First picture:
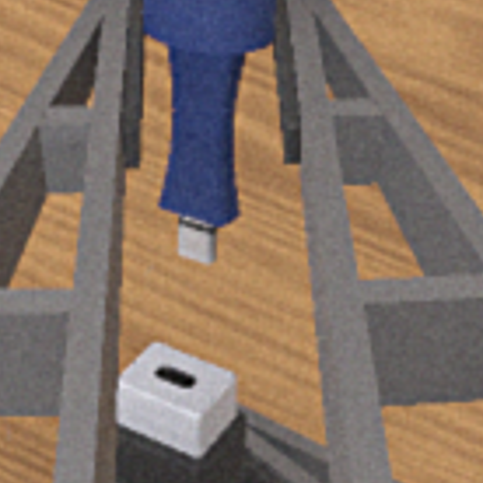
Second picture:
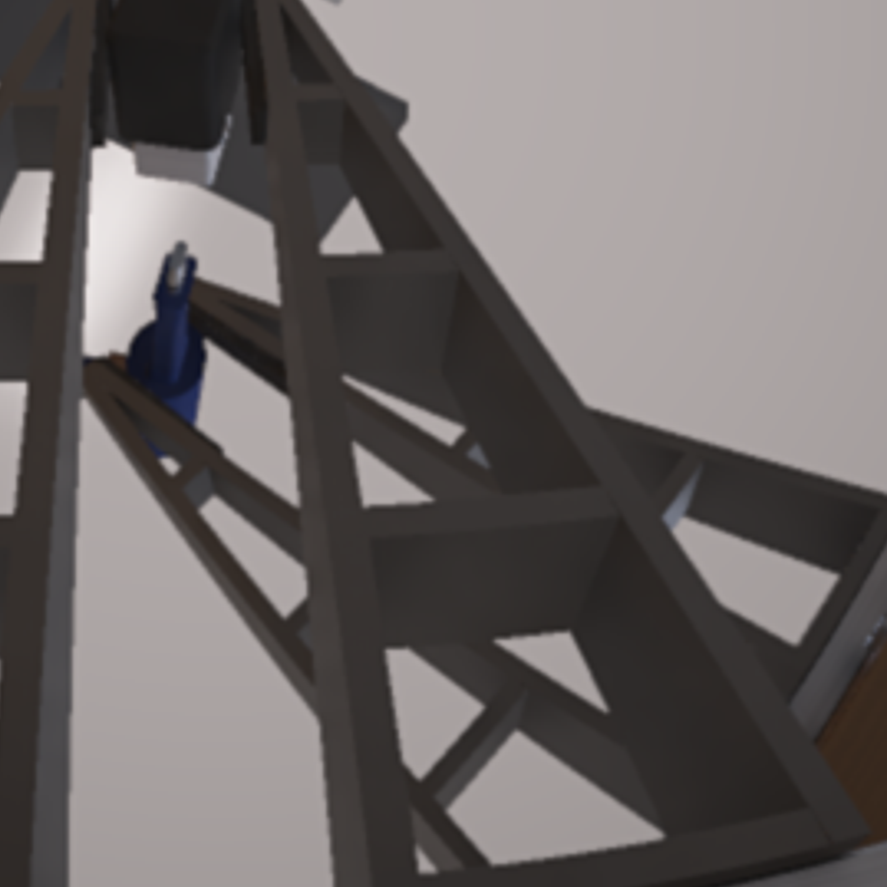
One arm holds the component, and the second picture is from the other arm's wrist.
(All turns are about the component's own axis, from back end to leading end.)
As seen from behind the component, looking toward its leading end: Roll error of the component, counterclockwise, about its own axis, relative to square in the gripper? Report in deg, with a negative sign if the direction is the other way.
-31
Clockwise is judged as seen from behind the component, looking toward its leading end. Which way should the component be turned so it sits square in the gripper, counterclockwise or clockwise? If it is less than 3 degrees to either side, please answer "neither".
Counterclockwise
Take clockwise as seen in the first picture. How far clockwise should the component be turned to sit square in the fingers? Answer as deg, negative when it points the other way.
-31
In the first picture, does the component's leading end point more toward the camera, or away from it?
Away
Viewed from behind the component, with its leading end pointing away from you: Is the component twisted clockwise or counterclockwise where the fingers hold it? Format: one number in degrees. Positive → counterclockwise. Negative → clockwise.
-31
